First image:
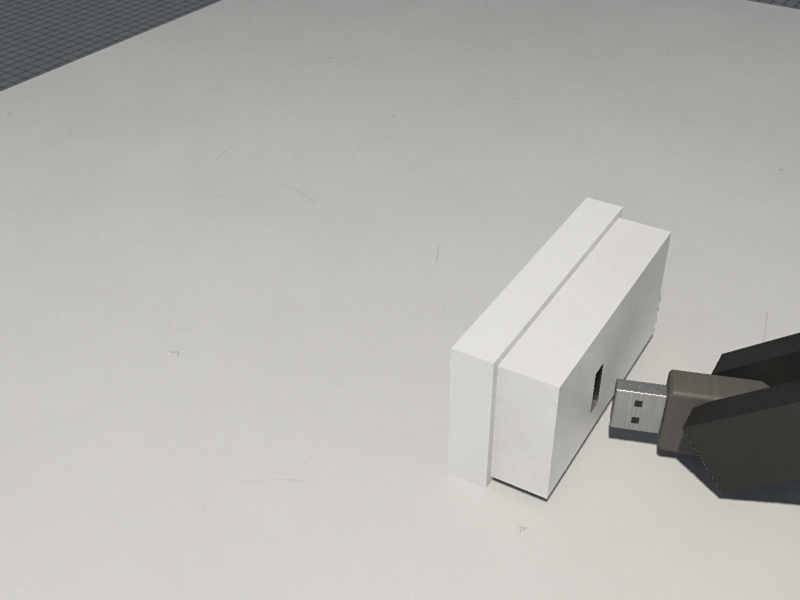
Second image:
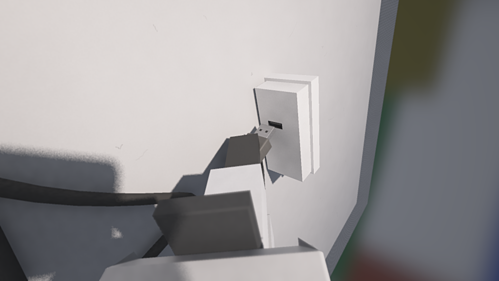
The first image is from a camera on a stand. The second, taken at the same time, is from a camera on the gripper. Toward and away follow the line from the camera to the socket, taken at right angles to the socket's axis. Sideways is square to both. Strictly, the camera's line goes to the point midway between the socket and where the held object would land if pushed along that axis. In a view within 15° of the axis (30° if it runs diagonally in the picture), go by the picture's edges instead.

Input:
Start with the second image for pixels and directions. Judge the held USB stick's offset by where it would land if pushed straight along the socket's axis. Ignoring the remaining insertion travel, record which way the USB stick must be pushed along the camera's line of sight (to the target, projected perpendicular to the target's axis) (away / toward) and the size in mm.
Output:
Toward, 2 mm
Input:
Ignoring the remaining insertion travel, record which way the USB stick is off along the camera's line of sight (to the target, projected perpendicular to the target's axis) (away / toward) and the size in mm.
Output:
Away, 2 mm
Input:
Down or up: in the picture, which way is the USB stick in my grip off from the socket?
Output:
up
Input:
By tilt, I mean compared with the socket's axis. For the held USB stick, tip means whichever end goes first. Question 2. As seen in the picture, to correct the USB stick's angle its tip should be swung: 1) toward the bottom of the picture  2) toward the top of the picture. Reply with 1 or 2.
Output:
1
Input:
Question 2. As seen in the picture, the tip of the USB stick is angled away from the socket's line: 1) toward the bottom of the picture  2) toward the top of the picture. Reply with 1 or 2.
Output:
2
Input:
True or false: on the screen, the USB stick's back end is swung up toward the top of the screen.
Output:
False
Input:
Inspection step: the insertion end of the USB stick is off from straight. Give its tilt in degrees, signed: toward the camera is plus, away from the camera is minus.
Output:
14°
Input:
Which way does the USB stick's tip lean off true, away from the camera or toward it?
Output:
Toward
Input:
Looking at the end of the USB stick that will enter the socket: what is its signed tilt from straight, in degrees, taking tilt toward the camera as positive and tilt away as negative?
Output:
14°
